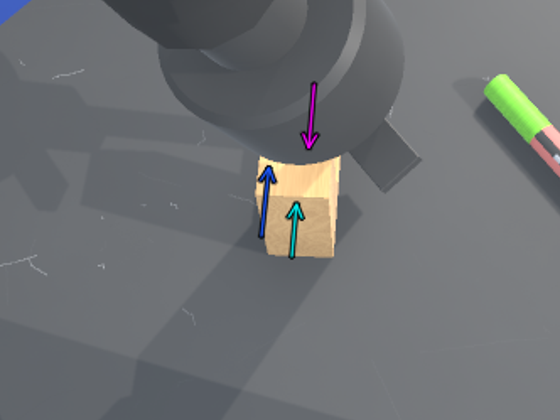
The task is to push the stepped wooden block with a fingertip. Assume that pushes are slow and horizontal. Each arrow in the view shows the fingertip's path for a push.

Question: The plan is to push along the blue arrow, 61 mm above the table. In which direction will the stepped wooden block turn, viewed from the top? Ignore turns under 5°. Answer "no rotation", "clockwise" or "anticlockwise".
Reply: clockwise
